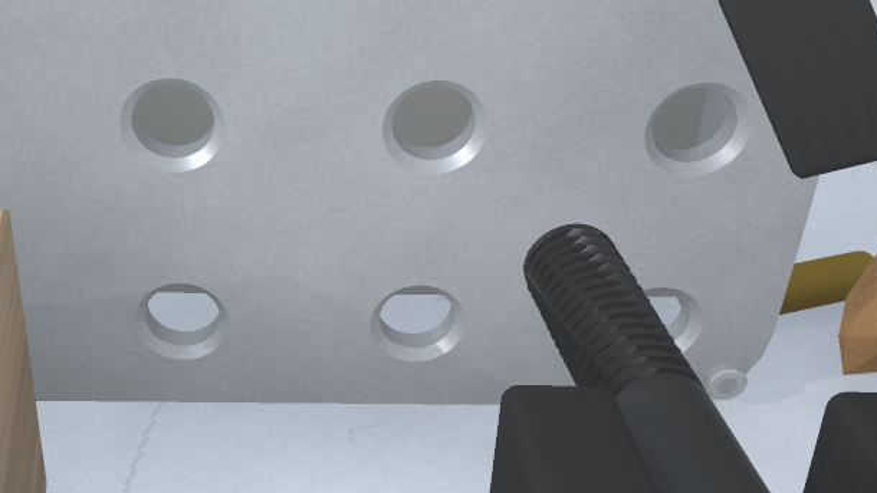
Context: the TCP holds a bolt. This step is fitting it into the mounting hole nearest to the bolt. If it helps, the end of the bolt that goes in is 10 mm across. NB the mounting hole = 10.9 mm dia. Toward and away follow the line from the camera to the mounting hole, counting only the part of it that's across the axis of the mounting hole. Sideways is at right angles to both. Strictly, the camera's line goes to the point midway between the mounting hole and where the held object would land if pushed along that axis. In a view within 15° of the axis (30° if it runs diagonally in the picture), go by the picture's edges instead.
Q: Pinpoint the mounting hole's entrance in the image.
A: (434, 128)
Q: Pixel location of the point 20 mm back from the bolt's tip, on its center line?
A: (637, 385)
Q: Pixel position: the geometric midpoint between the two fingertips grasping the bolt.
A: (698, 487)
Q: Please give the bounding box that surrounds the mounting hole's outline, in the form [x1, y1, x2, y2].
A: [393, 90, 476, 164]
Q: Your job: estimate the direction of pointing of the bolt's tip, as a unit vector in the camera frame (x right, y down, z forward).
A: [-0.08, -0.50, 0.86]
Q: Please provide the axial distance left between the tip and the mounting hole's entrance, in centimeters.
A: 3.14
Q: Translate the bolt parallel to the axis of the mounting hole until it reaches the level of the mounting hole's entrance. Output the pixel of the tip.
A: (514, 125)
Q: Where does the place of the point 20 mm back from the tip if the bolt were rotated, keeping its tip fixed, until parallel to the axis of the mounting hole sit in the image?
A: (617, 386)
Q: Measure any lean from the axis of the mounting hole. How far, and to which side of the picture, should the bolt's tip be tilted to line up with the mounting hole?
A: 5° to the right
